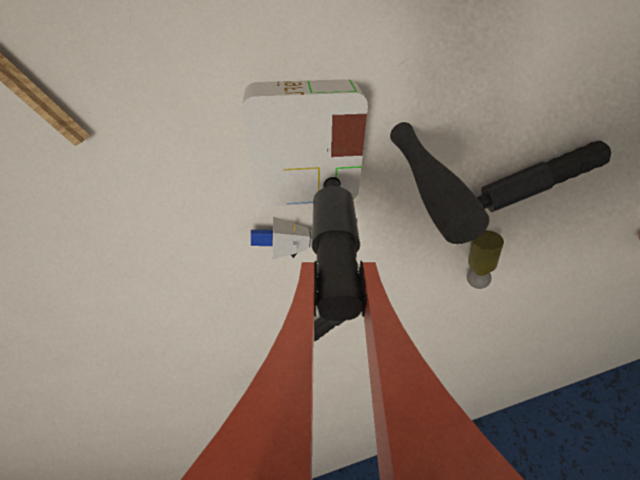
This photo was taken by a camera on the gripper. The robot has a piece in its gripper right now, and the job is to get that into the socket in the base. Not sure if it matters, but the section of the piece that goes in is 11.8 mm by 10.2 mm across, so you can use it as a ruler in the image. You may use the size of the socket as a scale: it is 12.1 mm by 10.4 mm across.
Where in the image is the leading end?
(332, 185)
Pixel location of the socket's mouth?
(332, 184)
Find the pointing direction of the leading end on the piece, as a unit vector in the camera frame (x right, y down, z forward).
[0.00, -0.62, 0.79]
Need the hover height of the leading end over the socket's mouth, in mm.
0.7 mm
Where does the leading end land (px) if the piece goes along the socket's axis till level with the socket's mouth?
(332, 184)
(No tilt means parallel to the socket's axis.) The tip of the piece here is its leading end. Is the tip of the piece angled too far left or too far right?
Too far right
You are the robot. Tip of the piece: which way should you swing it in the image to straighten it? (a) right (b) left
b
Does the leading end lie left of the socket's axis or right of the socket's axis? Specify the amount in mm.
0.0 mm
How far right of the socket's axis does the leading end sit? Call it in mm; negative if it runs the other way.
0.0
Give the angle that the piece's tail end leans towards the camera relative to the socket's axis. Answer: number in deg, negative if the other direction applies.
+7
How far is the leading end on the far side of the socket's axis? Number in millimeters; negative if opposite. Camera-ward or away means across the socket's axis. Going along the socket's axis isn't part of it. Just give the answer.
0.0
